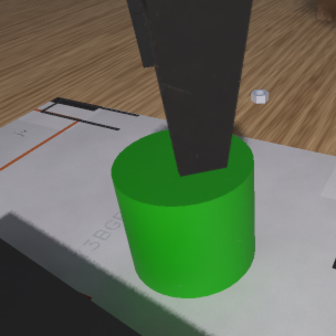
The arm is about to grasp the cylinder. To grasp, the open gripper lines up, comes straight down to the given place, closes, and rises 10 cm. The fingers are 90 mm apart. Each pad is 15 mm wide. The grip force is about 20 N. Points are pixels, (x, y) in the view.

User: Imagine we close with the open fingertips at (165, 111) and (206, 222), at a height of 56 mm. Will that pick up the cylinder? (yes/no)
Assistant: no
